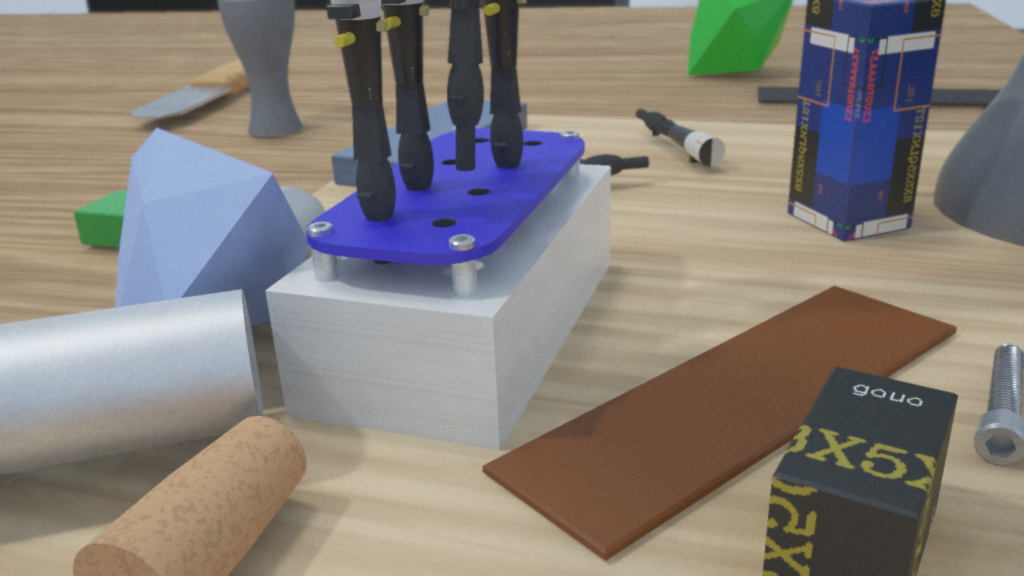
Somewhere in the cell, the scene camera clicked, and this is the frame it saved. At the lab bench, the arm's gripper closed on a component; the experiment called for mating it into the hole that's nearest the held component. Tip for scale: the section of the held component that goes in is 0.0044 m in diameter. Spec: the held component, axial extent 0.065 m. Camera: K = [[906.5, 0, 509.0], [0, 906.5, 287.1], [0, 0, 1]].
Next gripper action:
Swing the component's rear end 3° left and 5° to the near side, pivoting on its tip. Shift the component 2.7 mm right. Then slide it straight in.

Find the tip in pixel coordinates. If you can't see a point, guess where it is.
(465, 169)

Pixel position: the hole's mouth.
(478, 191)

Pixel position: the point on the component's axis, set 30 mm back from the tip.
(465, 31)

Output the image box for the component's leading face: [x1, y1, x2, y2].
[455, 167, 475, 171]

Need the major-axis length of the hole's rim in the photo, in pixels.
22 px

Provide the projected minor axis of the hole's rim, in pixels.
7 px

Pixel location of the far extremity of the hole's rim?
(478, 188)

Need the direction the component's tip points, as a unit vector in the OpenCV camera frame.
[-0.02, 0.94, 0.34]

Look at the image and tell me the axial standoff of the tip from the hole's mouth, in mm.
5.6 mm

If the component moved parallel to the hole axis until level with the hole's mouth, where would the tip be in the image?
(467, 193)

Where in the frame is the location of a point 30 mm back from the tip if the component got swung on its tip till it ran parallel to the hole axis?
(457, 32)

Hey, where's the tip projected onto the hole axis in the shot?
(477, 168)
